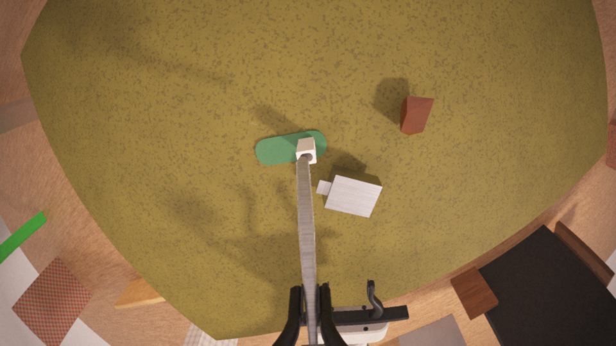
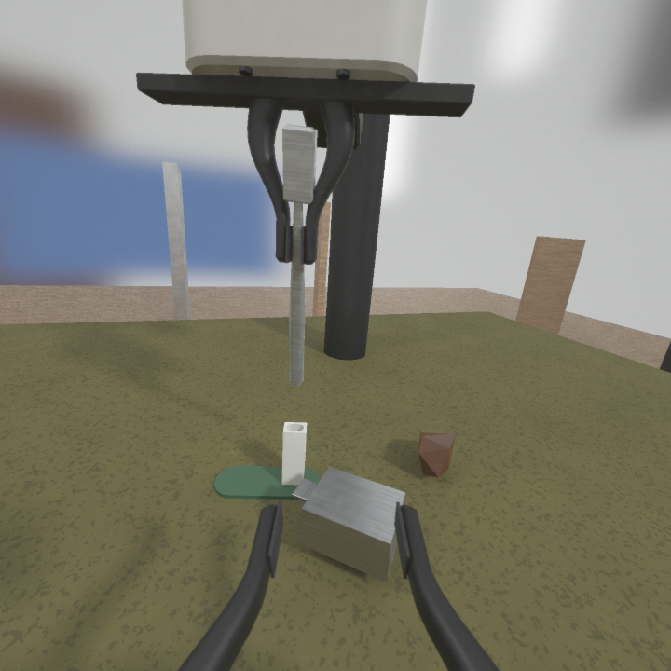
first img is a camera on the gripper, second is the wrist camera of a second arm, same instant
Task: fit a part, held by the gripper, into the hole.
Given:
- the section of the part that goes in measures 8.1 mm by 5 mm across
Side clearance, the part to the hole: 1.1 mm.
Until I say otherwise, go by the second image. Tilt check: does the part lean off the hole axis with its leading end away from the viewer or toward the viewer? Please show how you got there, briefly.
If it were straight, the part would be seen about 63° from end-on
It's seen about 42° from end-on
Its tail end leans 63 - 42 = 21° toward the viewer, so its leading end points away from the viewer
So: away

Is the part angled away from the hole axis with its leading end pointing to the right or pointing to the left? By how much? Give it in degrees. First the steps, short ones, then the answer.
Leading end at (296, 384)
50 mm back along its center line: (297, 318)
If it were straight, that would be at (299, 303)
The difference has a component of 1.8 px to the left
At about 1.88 px/mm, that's 1.8 / 1.88 = 1.0 mm
Its tail end leans asin(1.0 / 50) = 1° that way, so its leading end points to the right
So: right, 1°

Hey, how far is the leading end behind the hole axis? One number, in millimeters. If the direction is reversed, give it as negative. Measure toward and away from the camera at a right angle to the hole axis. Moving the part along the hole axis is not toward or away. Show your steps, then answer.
The second image: leading end at (296, 384), hole at (295, 427)
The first image: leading end at (302, 158), hole at (306, 157)
Let g be the gap along the axis, d the offset away from the second image's camera, and s the offset to the right in the second image
s ≈ -0.2 mm
In the second image it looks 25.1 mm out along the axis: 0.83 g + 0.56 d = 25.1
In the first image it looks 0.5 mm out along the axis: 0.33 g - 0.91 d - 0.24 s = 0.5
Solving: g = 24.6 mm, d = 8.4 mm
So: 8.4
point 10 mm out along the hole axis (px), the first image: (306, 162)
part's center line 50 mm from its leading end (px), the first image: (306, 224)
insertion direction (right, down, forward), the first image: [0.01, -0.39, 0.92]
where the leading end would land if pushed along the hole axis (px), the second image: (295, 419)
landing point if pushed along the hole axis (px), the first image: (303, 147)
